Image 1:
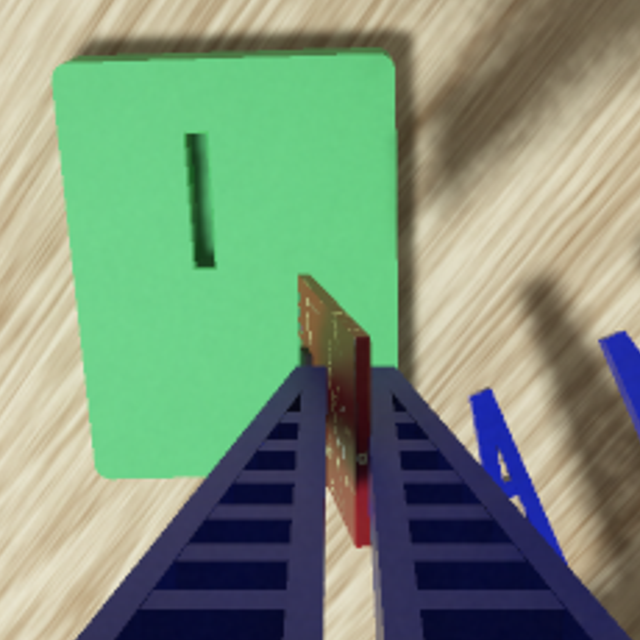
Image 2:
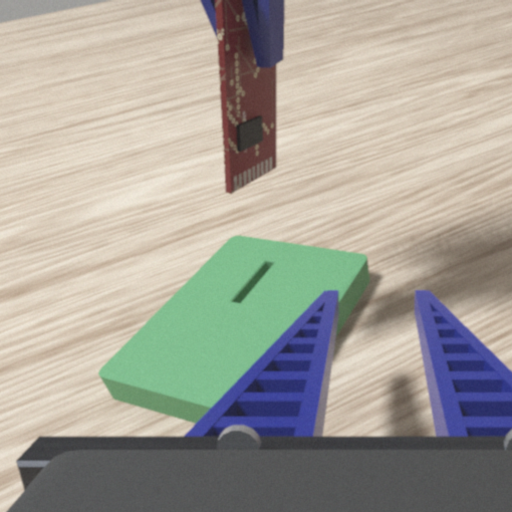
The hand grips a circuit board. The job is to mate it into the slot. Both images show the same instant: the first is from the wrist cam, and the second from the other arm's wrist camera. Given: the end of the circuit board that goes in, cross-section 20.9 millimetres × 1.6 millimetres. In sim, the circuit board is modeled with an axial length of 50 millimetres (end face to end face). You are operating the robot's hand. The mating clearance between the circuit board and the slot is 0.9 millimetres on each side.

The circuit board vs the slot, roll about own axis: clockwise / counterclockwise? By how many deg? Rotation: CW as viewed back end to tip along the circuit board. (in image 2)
Clockwise, 2°
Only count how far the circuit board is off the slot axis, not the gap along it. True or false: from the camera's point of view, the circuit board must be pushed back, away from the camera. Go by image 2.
True
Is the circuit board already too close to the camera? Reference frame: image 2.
Yes
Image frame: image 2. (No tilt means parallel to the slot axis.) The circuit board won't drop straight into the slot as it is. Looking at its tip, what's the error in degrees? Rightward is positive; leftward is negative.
-12°
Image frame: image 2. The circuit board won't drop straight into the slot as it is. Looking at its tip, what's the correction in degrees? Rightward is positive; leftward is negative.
+12°
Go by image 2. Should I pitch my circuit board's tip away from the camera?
Yes.
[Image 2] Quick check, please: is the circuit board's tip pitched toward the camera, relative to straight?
Yes
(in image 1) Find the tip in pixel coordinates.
(304, 350)
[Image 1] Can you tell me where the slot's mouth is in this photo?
(200, 202)
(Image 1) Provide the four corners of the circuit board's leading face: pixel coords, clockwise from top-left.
(297, 273), (309, 273), (311, 424), (299, 425)
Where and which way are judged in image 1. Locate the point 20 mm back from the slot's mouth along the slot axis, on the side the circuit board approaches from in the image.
(186, 231)
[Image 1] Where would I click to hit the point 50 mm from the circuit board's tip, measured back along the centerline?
(362, 443)
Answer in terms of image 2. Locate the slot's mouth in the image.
(253, 280)
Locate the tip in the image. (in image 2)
(252, 180)
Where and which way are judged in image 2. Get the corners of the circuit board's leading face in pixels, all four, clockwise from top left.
(225, 193), (271, 166), (276, 168), (231, 194)
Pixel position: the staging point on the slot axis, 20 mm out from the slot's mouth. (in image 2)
(238, 229)
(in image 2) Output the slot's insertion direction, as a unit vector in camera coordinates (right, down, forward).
[0.10, 0.76, 0.64]
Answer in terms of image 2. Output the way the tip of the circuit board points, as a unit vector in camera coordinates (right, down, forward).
[-0.10, 0.82, 0.57]
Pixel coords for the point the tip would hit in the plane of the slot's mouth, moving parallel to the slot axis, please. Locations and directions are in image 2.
(286, 310)
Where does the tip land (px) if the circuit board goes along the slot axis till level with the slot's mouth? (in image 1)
(311, 261)
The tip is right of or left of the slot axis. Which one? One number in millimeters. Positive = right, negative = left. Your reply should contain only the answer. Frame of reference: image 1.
19
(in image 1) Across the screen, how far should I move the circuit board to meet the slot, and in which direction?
19 mm to the left
